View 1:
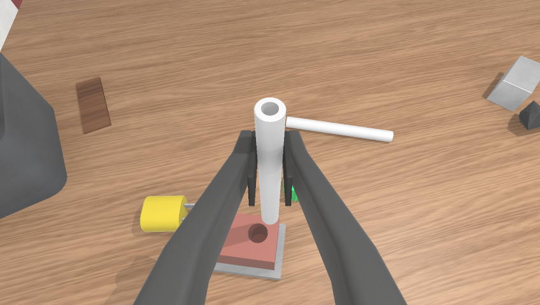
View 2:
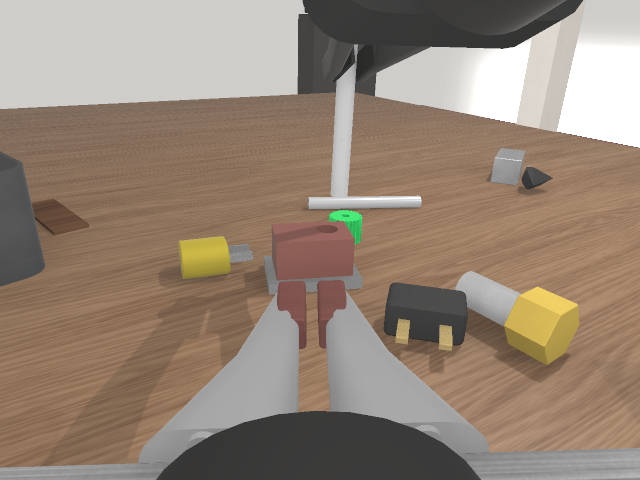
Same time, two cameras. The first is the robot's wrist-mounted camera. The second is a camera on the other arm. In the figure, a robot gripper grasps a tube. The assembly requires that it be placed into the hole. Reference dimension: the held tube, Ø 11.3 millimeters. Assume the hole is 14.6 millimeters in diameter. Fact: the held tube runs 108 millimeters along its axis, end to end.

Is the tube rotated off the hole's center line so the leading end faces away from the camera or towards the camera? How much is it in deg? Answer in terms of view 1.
1° away
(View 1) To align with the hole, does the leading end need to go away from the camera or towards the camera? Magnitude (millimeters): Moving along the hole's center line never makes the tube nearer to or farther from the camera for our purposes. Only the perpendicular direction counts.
3.4 mm towards
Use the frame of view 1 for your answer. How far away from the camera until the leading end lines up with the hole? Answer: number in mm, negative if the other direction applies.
-3.4
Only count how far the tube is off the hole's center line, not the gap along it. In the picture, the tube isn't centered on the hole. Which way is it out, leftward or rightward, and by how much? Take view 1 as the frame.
Rightward, 9.3 mm
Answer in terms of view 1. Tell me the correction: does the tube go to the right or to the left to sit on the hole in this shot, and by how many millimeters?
To the left, 9.3 millimeters
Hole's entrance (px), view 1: (257, 233)
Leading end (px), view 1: (270, 216)
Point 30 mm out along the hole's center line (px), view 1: (255, 218)
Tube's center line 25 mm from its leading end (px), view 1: (270, 201)
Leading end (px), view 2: (339, 195)
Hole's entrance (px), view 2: (327, 229)
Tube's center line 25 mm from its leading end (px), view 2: (341, 158)
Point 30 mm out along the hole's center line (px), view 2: (328, 186)
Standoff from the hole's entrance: 21.9 mm
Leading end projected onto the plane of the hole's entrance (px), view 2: (337, 225)
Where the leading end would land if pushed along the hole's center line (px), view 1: (270, 227)
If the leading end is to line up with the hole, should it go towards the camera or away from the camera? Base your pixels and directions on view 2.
Towards
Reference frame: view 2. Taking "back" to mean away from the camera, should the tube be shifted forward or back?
forward
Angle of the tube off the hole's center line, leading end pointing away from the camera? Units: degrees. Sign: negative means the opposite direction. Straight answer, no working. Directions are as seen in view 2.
1
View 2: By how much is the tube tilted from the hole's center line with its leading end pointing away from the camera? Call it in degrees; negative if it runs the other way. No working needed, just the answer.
1
